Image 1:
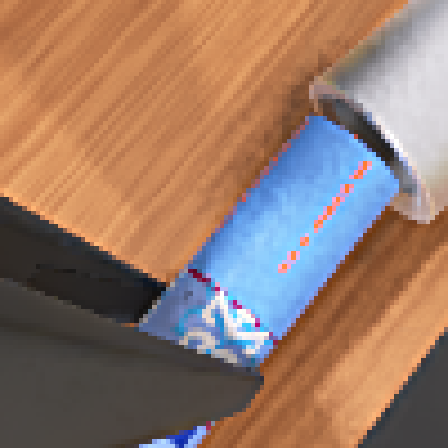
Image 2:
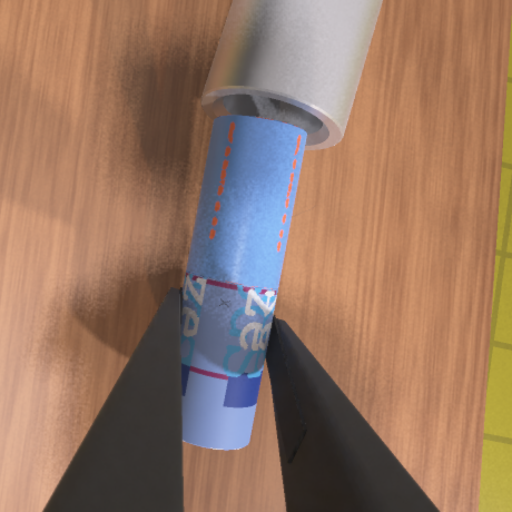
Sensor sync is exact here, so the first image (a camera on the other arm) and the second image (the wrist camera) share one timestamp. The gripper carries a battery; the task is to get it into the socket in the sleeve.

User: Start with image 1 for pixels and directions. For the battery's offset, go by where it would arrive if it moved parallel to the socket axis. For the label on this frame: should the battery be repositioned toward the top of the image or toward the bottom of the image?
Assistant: Bottom
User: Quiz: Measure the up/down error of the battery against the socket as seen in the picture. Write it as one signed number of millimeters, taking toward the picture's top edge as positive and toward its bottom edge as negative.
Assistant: +1.8 mm
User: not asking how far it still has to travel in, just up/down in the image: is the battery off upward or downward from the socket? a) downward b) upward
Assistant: b
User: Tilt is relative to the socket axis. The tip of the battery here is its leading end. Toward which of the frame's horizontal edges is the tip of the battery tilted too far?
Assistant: Toward the top edge
